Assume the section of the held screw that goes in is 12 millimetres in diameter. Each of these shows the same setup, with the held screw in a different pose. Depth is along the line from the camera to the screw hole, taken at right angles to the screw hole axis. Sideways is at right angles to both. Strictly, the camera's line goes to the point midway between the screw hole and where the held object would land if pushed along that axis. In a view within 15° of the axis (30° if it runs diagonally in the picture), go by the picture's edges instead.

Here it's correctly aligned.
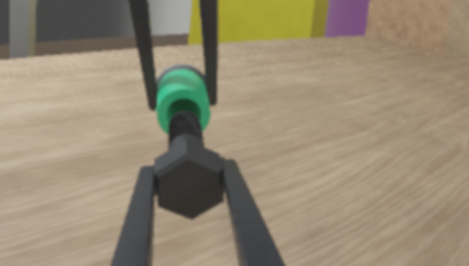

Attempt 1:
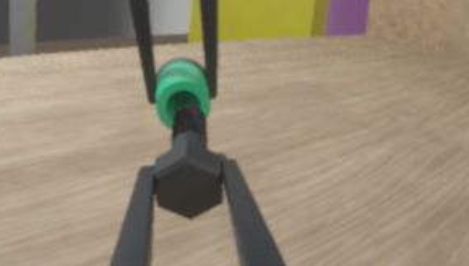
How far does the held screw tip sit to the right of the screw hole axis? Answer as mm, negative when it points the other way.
2
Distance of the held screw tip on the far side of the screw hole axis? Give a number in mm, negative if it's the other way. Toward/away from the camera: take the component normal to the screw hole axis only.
1
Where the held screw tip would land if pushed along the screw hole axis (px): (188, 109)
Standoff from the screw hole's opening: 9 mm

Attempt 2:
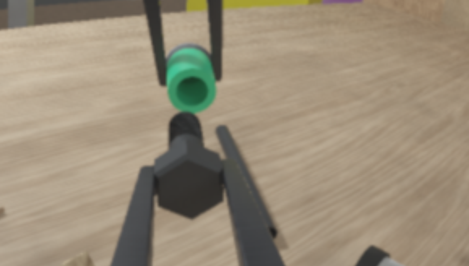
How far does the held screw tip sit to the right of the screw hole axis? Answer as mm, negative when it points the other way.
-4
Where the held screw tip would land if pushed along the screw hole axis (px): (181, 92)
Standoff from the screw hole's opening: 30 mm

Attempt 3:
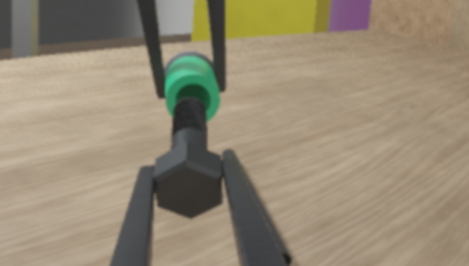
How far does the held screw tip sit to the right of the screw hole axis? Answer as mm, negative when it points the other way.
-2
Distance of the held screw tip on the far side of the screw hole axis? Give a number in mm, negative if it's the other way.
0
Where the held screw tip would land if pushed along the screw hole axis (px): (188, 101)
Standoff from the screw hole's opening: 10 mm

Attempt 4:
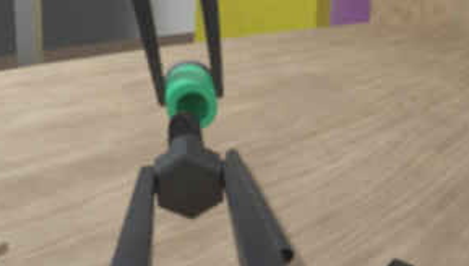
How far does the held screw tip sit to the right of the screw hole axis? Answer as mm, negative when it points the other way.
-4
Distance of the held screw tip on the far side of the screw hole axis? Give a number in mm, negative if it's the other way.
-1
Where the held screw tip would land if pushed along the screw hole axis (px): (182, 107)
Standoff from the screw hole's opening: 19 mm

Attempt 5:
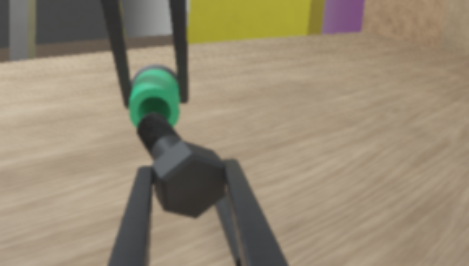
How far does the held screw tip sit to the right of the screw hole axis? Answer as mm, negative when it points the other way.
0
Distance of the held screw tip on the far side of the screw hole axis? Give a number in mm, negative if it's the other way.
-3
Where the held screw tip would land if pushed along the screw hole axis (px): (153, 105)
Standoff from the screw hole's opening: 22 mm

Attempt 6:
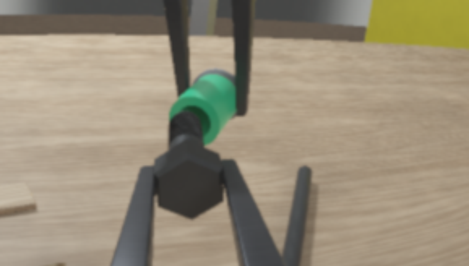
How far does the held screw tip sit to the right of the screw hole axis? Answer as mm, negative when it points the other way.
-2
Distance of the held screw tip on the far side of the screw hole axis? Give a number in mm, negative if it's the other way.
-1
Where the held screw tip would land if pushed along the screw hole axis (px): (191, 118)
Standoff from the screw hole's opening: 7 mm

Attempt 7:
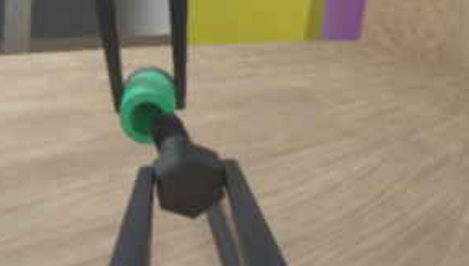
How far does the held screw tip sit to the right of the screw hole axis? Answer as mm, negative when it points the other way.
7
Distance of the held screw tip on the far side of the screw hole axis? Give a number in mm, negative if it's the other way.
1
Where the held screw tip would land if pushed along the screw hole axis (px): (166, 123)
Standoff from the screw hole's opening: 4 mm
